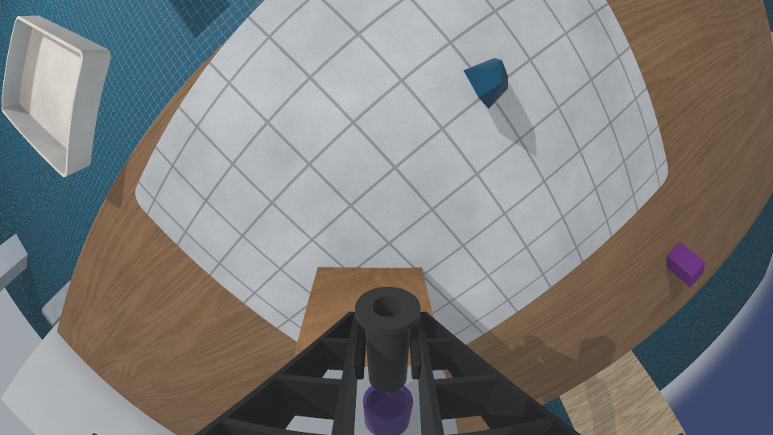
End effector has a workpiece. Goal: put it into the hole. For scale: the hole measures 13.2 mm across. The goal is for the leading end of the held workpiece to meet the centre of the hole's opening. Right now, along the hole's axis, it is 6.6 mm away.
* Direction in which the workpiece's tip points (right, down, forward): [0.00, 0.91, 0.42]
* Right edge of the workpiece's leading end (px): (406, 377)
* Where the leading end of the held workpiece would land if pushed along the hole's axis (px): (387, 387)

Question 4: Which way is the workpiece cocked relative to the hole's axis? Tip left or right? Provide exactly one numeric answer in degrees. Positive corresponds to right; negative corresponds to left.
2

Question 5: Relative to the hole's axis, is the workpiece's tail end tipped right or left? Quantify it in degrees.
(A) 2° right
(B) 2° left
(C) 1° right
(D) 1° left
B

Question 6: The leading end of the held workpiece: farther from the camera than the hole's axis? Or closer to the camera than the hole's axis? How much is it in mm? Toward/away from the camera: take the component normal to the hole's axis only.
Farther, 6 mm
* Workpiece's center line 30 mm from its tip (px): (387, 312)
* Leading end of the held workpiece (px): (387, 377)
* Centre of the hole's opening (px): (388, 400)
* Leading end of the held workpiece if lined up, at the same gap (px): (388, 390)
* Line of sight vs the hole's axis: 29°
